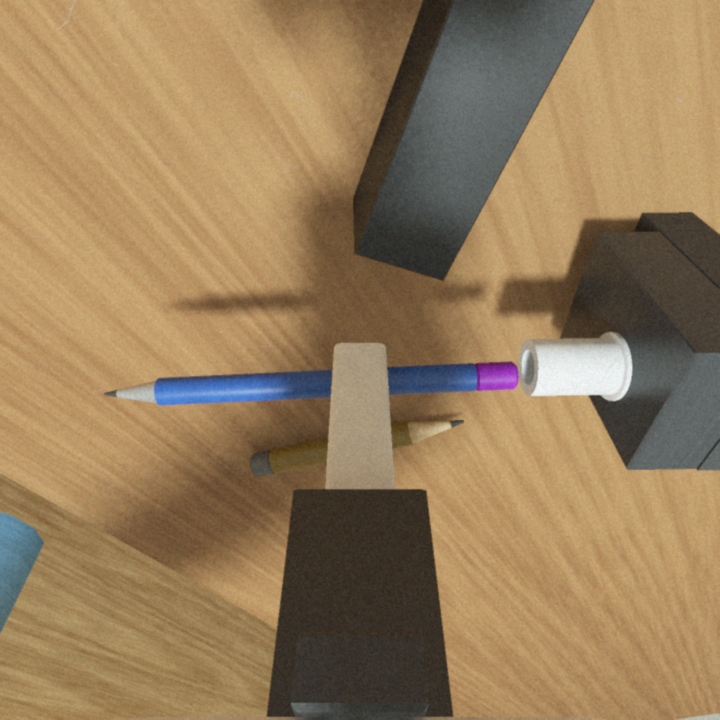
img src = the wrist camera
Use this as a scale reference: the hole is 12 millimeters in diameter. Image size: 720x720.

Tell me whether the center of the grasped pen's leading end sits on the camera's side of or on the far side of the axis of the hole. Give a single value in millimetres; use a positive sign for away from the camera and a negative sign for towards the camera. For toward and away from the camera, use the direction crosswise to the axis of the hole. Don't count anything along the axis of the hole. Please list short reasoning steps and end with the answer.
Leading end at [515, 375], hole at [528, 367]
Gap along the axis ≈ 7.5 mm
Pushed straight in, it lands at [538, 374]
Its miss has a component of 10.5 px towards the camera
Scale that way ≈ 1.12 px/mm
Offset = 10.5 / 1.12 = 9.4 mm
Answer: -9.4
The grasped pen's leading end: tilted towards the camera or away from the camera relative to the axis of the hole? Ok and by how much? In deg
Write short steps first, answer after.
If it were straight, the grasped pen would be seen about 71° from end-on
It's seen about 73° from end-on
Its back end leans 73 - 71 = 2° away from the camera, so its leading end points towards the camera
Answer: 2° towards
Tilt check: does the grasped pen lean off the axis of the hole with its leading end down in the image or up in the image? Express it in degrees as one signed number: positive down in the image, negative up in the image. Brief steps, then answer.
Leading end at [515, 375]
50 mm back along its center line: [358, 382]
If it were straight, that would be at [358, 377]
The difference has a component of 5.1 px down in the image
At about 3.13 px/mm, that's 5.1 / 3.13 = 1.6 mm
Its back end leans asin(1.6 / 50) = 2° that way, so its leading end points up in the image
Answer: -2
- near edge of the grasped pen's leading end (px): [518, 375]
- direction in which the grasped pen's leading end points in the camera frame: [1.00, -0.05, -0.02]
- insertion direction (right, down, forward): [1.00, -0.01, 0.02]
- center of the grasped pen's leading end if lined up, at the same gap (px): [505, 367]
